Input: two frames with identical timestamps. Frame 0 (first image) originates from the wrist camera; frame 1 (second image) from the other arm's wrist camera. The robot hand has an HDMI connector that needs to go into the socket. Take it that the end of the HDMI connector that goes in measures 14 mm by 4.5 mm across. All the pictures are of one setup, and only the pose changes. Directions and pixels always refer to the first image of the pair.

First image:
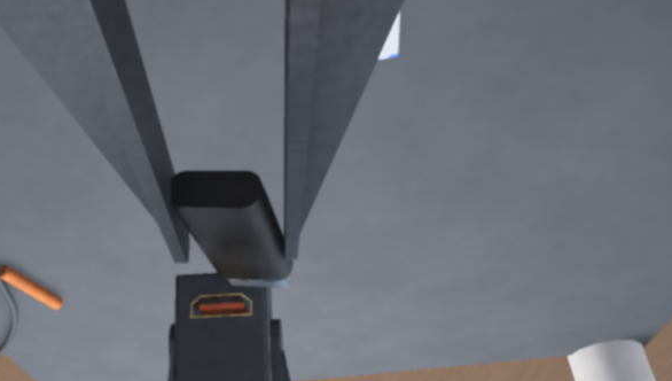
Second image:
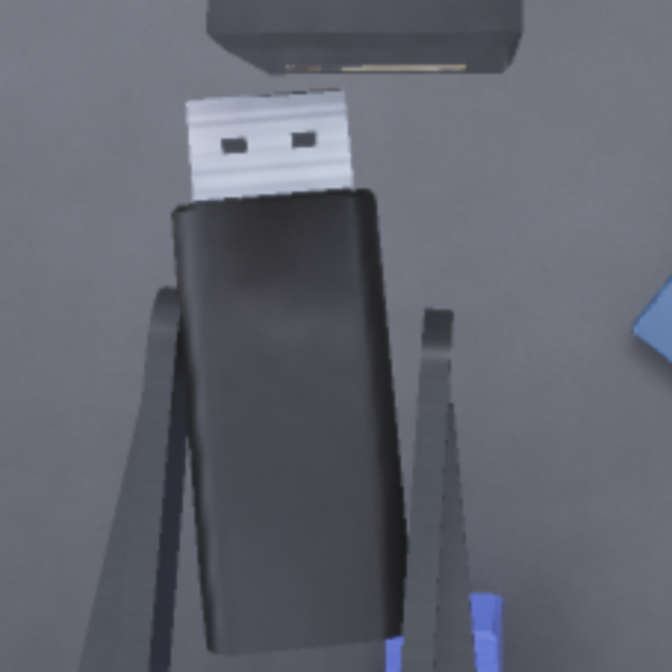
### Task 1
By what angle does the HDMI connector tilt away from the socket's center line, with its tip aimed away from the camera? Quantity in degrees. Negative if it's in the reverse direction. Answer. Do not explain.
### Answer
-2
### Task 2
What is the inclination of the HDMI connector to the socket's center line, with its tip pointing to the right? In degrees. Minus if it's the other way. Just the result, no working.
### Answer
5

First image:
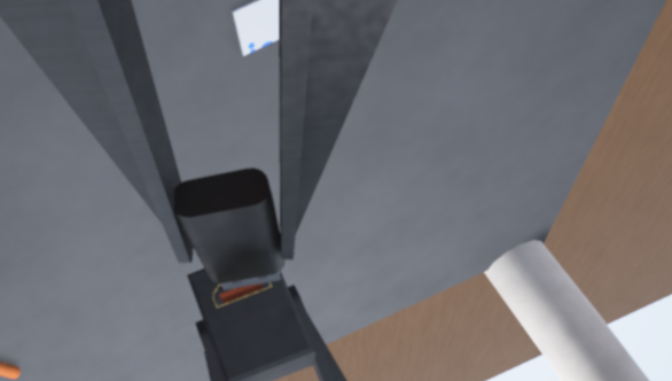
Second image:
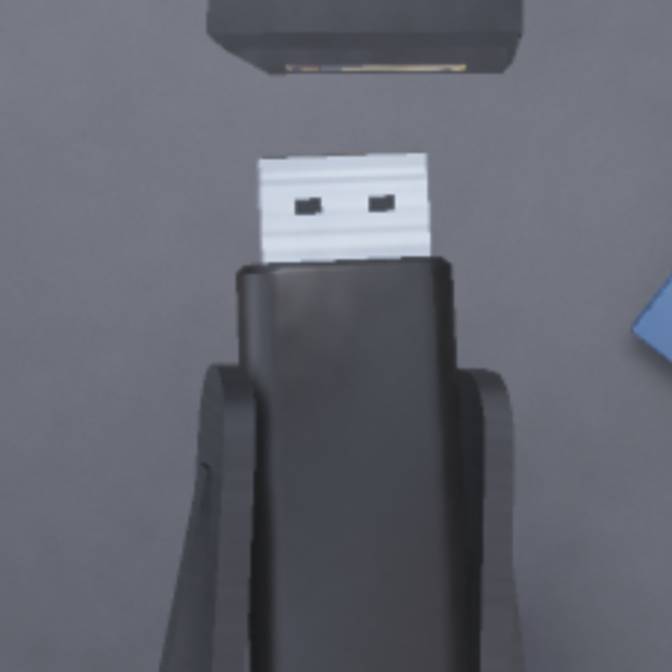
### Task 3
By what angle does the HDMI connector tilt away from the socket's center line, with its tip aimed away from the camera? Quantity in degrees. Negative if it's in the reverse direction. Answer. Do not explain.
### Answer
0
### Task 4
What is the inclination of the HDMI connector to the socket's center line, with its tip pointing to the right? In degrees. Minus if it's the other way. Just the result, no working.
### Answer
2
